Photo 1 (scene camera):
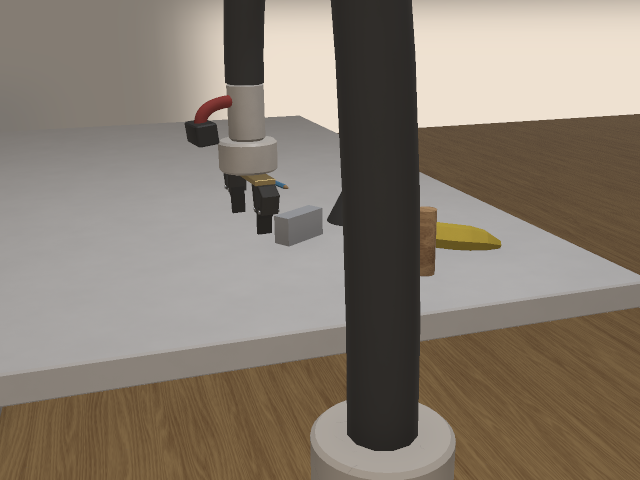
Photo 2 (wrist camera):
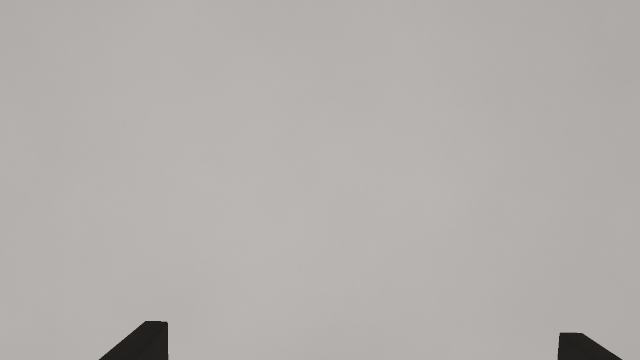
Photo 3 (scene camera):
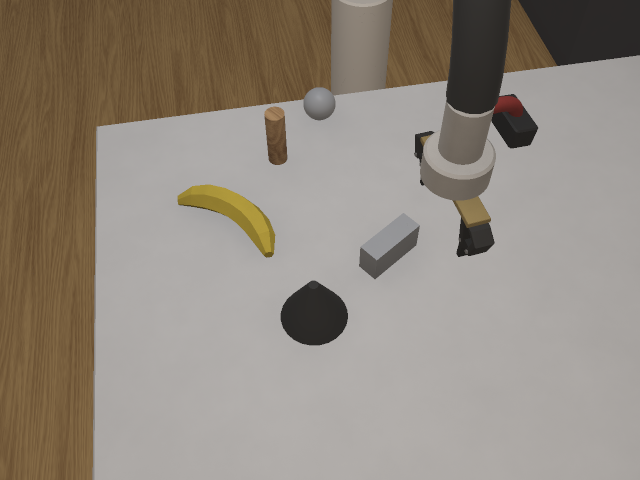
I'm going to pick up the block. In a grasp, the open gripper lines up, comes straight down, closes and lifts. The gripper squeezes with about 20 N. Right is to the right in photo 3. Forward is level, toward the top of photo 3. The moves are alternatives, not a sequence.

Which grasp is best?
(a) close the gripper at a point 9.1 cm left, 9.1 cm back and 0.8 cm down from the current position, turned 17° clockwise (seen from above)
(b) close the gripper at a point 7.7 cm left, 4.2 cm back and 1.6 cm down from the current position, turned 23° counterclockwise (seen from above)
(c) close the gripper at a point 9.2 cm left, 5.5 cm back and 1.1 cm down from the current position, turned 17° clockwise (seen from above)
(b)

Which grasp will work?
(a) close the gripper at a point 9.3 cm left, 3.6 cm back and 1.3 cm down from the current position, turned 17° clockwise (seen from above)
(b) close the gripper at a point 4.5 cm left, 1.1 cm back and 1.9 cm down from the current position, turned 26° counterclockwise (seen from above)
(b)

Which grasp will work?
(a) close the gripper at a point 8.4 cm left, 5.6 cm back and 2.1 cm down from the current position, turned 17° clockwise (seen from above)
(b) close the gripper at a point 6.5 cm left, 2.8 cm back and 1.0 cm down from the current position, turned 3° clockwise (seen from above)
(b)
